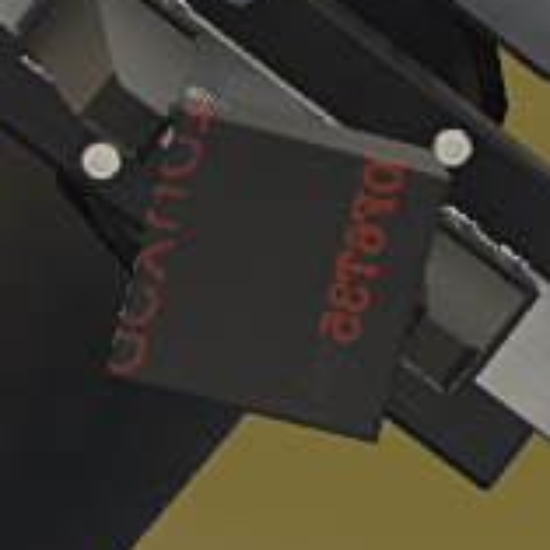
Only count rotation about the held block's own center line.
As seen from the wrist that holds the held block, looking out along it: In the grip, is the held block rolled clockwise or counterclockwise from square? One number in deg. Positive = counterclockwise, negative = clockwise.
-23
